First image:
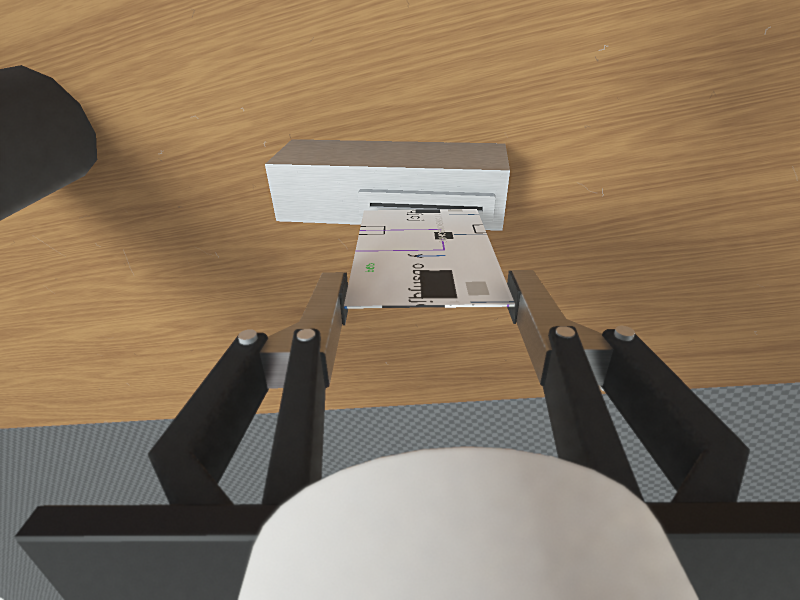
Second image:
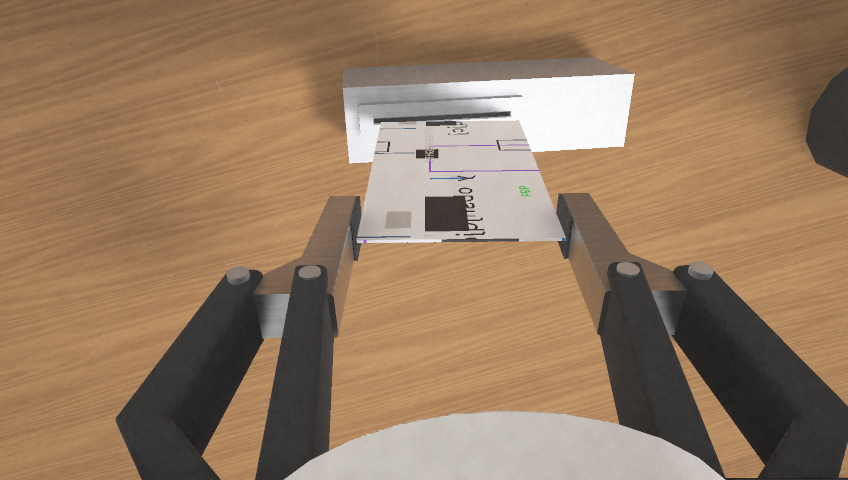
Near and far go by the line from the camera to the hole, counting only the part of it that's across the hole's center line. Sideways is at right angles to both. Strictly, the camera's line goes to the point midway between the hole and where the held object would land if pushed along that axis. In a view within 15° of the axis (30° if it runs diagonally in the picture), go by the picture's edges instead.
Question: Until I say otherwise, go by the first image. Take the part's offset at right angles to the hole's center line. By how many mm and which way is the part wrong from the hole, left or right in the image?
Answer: 1.9 mm left
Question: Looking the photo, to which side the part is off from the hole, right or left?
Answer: Left
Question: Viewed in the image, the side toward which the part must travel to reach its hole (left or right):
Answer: Right
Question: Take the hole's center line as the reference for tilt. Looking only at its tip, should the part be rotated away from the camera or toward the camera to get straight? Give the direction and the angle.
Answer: Toward the camera, 6°
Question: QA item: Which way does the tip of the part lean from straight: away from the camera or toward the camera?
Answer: The tip leans 6° away from the camera.
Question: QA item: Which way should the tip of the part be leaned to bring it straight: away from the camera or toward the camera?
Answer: The tip should be leaned 6° toward the camera.
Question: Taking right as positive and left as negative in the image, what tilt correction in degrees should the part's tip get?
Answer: 7°
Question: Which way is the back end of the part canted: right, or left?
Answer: It's canted right.
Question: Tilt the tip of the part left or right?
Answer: Right
